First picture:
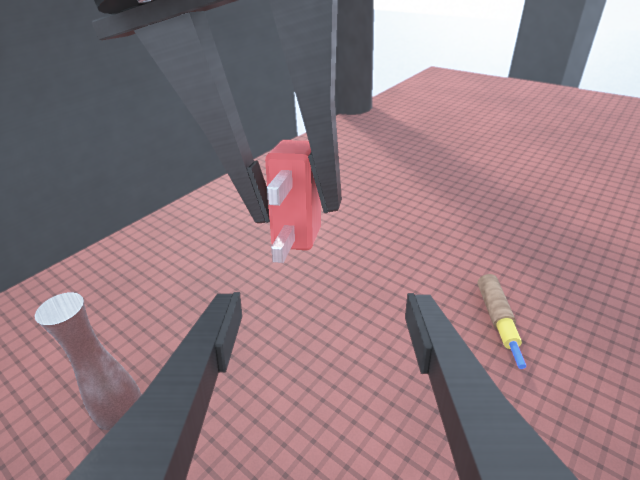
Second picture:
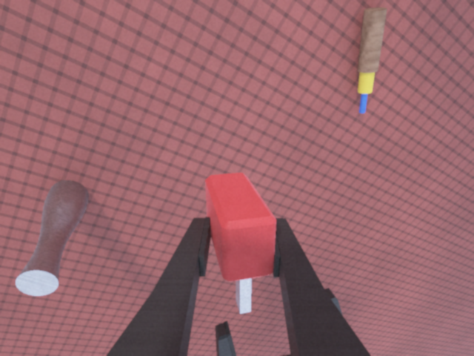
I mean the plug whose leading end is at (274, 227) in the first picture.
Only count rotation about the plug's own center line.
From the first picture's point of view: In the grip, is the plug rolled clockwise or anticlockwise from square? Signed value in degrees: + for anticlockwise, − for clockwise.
-14
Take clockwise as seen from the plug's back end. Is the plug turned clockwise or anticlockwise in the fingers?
anticlockwise
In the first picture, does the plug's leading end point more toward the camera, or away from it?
toward
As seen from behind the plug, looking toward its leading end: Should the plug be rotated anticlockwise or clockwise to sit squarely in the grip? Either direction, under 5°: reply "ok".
clockwise
